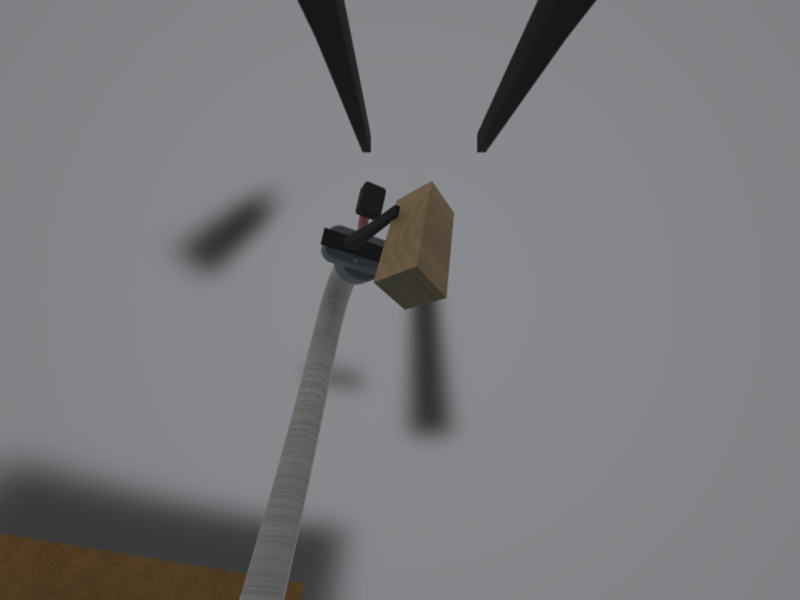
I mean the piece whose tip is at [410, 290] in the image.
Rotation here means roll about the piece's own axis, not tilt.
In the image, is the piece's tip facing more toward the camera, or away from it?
toward
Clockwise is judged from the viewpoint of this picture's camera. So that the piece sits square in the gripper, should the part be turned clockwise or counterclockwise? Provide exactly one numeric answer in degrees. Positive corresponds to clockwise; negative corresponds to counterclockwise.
-25
